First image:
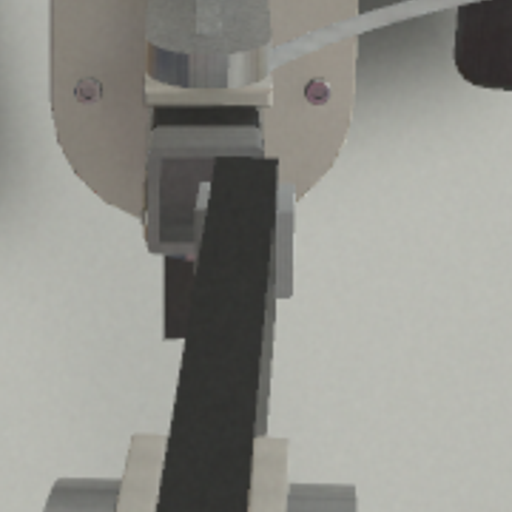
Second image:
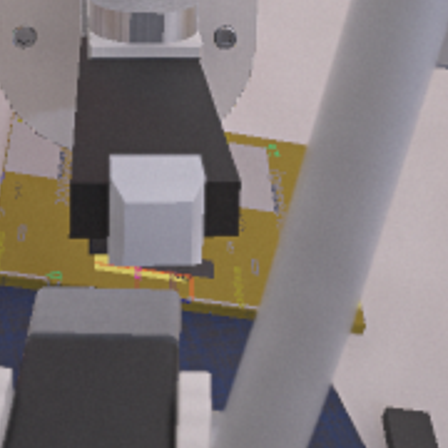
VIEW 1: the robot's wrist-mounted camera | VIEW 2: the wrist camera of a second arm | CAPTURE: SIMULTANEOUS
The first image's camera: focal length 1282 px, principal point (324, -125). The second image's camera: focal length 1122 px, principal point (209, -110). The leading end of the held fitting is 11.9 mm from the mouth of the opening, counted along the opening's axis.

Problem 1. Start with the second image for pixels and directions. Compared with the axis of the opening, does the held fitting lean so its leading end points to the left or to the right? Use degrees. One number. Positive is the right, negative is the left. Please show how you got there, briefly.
Leading end at (158, 234)
50 mm back along its center line: (137, 68)
If it were straight, that would be at (170, 38)
The difference has a component of 30.2 px to the left
At about 6.99 px/mm, that's 30.2 / 6.99 = 4.3 mm
Its rear end leans asin(4.3 / 50) = 5° that way, so its leading end points to the right
So: 5
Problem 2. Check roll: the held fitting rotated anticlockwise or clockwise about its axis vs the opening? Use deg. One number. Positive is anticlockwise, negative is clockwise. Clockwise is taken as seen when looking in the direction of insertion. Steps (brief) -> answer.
Across its leading end, its midline runs from (124, 234) to (192, 233)
Matched to the opening, that would run from (124, 235) to (192, 233)
So it's rolled about 1° anticlockwise
So: 1
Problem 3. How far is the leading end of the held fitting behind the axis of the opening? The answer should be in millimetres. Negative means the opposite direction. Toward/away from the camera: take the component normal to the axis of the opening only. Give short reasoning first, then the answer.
The second image: leading end at (158, 234), opening at (108, 350)
The first image: leading end at (249, 211), opening at (205, 200)
Let g be the gap along the axis, d the offset away from the second image's camera, and s the offset to the right in the second image
s ≈ 3.7 mm
In the second image it looks 11.1 mm out along the axis: 0.61 g - 0.79 d + 0.02 s = 11.1
In the first image it looks 4.5 mm across the axis (right is positive): -1.0 d - 0.05 s = 4.5
Solving: g = 12.0 mm, d = -4.7 mm
So: -4.7
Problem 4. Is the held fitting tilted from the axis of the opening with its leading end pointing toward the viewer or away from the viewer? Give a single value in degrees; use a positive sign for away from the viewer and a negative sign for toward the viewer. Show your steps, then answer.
Leading end at (158, 234)
50 mm back along its center line: (137, 68)
If it were straight, that would be at (170, 38)
The difference has a component of 31.5 px away from the viewer
At about 6.47 px/mm, that's 31.5 / 6.47 = 4.9 mm
Its rear end leans asin(4.9 / 50) = 6° that way, so its leading end points toward the viewer
So: -6
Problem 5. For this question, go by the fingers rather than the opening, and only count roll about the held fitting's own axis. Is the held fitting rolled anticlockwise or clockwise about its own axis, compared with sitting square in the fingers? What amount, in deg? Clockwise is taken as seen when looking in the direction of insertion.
0°
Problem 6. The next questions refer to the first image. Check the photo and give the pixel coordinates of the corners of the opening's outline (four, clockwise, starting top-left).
(160, 158), (251, 157), (249, 242), (159, 243)
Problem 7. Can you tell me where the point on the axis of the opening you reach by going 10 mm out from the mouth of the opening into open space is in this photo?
(205, 240)
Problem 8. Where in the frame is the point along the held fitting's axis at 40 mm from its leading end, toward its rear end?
(216, 488)
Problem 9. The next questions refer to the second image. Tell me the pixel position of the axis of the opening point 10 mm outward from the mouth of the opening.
(116, 283)
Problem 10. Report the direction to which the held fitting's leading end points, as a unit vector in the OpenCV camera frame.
[0.10, 0.18, -0.98]
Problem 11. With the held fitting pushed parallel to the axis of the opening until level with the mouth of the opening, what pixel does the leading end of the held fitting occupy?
(153, 308)
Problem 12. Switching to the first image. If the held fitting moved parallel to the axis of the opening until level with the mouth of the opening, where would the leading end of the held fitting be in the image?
(245, 166)
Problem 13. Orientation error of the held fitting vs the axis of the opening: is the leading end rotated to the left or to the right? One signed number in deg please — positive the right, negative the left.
6
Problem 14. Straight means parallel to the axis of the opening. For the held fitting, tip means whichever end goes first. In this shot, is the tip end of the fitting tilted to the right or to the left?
It's tilted to the right.
